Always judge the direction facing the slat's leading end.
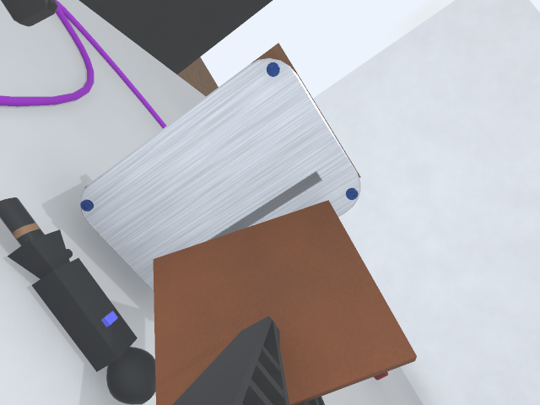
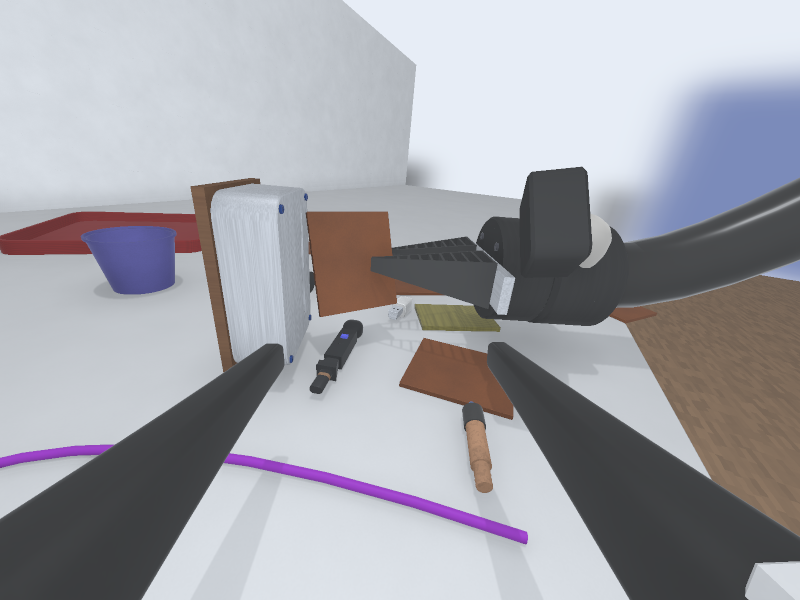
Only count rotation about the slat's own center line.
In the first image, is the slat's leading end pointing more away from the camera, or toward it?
away
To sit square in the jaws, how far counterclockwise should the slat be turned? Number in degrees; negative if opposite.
-18
